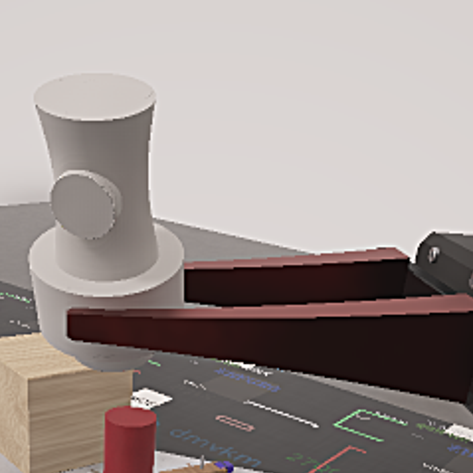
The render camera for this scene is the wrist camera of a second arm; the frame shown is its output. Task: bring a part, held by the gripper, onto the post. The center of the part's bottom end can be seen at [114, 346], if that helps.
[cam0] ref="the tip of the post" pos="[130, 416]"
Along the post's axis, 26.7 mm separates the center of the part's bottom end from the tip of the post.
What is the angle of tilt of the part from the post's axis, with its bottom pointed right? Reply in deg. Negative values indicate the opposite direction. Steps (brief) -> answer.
Bottom at [114, 346]
50 mm back along its center line: [102, 197]
If it were straight, that would be at [118, 181]
The difference has a component of 14.5 px left
At about 3.54 px/mm, that's 14.5 / 3.54 = 4.1 mm
Its back end leans asin(4.1 / 50) = 5° that way, so its bottom points right
So: +5
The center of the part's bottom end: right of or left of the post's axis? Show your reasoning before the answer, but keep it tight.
Bottom at [114, 346], post at [130, 416]
Gap along the axis ≈ 26.7 mm
Pushed straight on, it lands at [111, 422]
Its miss has a component of 18.7 px left
Scale that way ≈ 2.91 px/mm
Offset = 18.7 / 2.91 = 6.4 mm
So: Left
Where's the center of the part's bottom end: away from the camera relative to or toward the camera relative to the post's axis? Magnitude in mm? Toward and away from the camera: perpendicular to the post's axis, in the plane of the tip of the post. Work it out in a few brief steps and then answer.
Bottom at [114, 346], post at [130, 416]
Gap along the axis ≈ 26.7 mm
Pushed straight on, it lands at [111, 422]
Its miss has a component of 7.1 px toward the camera
Scale that way ≈ 1.16 px/mm
Offset = 7.1 / 1.16 = 6.1 mm
So: Toward, 6.1 mm
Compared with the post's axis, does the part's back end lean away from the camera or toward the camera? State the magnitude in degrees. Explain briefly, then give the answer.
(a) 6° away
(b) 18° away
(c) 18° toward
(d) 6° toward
If it were straight, the part would be seen about 72° from end-on
It's seen about 54° from end-on
Its back end leans 72 - 54 = 18° toward the camera, so its bottom points away from the camera
So: c
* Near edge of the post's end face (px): [130, 426]
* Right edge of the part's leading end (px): [156, 346]
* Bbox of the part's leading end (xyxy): [71, 322, 156, 372]
